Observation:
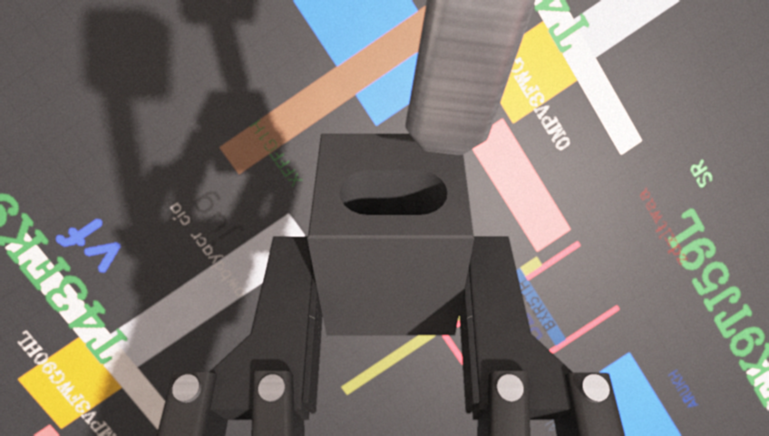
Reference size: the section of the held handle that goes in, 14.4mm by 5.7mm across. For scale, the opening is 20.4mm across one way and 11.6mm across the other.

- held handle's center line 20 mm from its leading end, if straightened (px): [453, 44]
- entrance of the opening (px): [393, 191]

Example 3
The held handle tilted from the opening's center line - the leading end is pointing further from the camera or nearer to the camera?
further

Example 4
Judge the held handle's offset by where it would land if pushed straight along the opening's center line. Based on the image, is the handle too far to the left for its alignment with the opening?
No

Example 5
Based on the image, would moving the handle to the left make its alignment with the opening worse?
No
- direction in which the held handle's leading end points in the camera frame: [-0.11, 0.61, 0.79]
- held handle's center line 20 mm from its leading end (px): [468, 48]
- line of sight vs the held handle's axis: 47 degrees
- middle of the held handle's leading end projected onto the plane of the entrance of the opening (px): [438, 186]

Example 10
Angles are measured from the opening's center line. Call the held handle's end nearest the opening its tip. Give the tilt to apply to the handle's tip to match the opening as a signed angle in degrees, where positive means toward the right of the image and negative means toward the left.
+6°

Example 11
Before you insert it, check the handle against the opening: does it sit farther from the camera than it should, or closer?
Farther

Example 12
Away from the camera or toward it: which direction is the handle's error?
Away from the camera.
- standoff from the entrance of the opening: 10.2 mm
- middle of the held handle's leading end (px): [442, 146]

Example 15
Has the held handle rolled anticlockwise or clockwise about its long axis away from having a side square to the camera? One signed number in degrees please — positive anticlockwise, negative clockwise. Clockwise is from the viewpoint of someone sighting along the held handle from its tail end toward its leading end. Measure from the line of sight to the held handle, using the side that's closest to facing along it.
11
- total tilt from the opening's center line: 7 degrees
